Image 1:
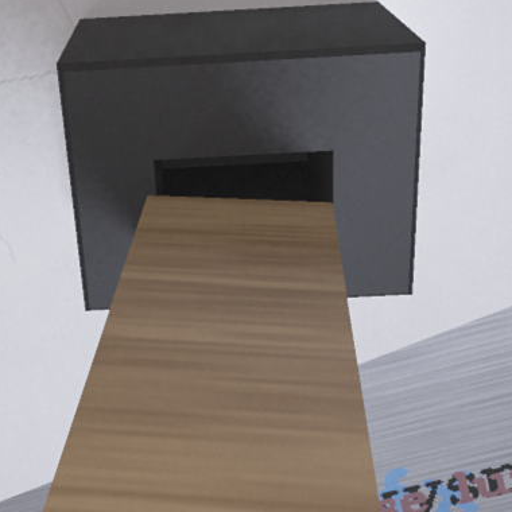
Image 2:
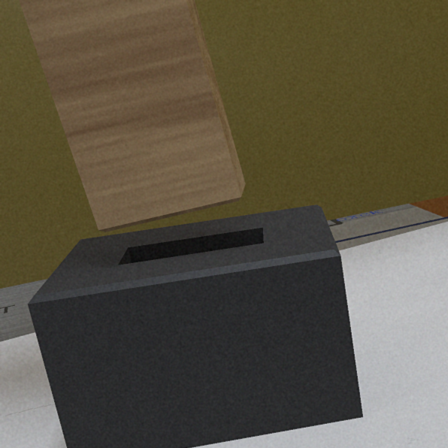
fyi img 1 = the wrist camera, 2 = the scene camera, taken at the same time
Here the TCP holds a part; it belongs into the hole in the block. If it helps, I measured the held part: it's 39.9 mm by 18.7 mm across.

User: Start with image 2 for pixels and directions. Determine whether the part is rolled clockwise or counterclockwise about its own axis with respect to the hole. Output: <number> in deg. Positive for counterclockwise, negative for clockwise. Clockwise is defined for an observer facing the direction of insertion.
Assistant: -3.3

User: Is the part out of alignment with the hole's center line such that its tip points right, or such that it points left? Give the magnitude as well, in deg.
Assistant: 5.6° right

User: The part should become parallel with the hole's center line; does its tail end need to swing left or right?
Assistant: Right

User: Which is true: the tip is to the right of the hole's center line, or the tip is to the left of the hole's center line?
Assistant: Left

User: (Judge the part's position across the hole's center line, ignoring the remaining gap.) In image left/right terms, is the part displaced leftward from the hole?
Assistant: Yes

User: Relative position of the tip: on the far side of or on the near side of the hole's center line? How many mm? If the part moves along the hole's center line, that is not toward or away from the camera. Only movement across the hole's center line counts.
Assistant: 4 mm to the near side

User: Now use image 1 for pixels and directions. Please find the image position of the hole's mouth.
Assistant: x=244, y=195

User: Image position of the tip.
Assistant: x=238, y=235

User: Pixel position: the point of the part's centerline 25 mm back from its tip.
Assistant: x=233, y=291

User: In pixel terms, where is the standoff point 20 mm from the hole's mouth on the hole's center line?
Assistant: x=251, y=232

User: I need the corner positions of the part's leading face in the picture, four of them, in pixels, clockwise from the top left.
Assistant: x=153, y=198, x=325, y=205, x=321, y=271, x=154, y=263

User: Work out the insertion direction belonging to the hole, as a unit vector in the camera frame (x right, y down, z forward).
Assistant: [0.00, -0.39, 0.92]

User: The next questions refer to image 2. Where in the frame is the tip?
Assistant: x=176, y=210

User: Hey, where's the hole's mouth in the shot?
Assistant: x=193, y=245

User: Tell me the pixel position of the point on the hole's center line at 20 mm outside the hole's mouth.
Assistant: x=180, y=178

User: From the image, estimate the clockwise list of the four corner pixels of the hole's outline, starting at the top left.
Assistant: x=127, y=247, x=262, y=227, x=263, y=243, x=117, y=265

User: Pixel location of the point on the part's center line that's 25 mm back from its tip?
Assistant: x=149, y=123

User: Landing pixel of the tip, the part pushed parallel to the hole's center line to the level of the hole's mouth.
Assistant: x=184, y=250

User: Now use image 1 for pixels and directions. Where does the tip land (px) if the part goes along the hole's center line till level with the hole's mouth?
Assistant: x=234, y=212

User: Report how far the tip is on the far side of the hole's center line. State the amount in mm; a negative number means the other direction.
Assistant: +4
